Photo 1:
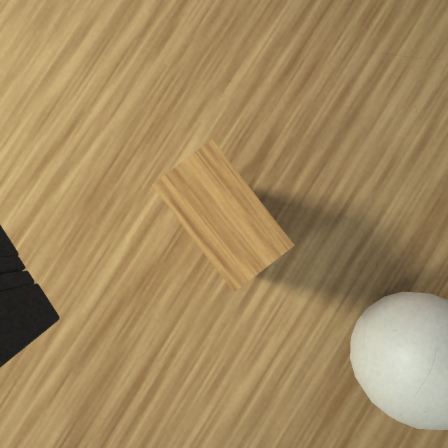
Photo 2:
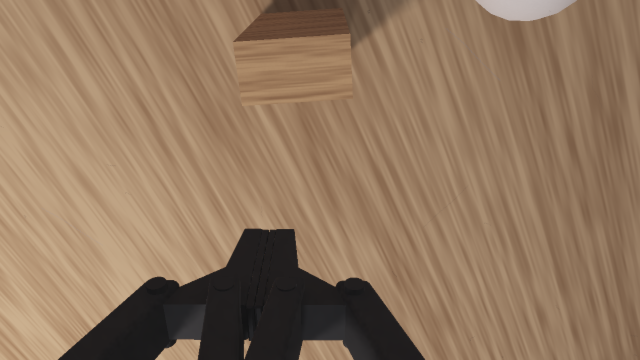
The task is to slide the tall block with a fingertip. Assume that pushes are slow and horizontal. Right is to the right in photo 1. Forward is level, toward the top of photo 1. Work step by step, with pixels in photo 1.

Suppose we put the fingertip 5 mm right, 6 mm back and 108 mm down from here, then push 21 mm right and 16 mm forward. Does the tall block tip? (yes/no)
Center of mass: (223, 221)
Path: (170, 267) to (220, 229)
The push is 66 mm up, and the edge of the base is 13 mm past the center of mass.
Tipping takes table friction over about 0.2, and most tables have more.
Answer: yes
